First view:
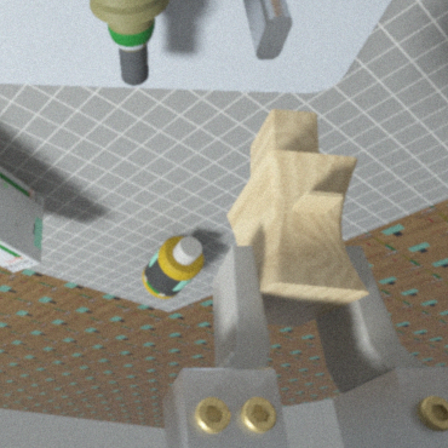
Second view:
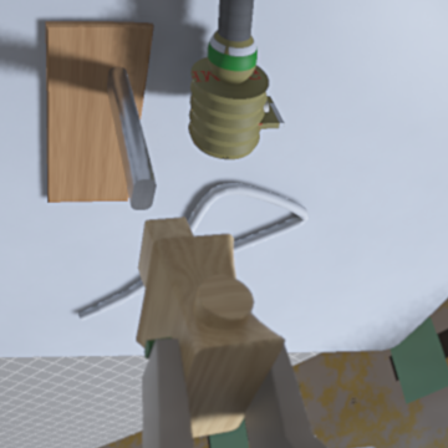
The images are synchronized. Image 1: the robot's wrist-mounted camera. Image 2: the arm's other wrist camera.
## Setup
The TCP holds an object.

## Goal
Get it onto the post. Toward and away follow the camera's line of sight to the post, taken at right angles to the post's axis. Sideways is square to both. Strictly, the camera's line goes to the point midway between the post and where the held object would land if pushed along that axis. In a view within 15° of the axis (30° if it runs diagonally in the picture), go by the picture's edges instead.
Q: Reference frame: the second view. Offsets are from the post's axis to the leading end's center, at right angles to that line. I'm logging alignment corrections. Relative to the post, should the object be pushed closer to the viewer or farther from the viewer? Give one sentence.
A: It should be pushed farther from the viewer.

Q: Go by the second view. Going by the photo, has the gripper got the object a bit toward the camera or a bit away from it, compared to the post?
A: A bit toward the camera, 7.6 mm.

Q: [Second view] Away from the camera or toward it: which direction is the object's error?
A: Toward the camera.

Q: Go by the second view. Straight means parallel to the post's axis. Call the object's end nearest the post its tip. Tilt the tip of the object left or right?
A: Right

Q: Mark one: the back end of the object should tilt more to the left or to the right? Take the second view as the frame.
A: left

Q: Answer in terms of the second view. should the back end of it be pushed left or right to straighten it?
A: left

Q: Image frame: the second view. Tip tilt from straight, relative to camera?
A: 7° away from the camera.

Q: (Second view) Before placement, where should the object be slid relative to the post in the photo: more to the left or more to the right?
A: It should be slid more to the left.
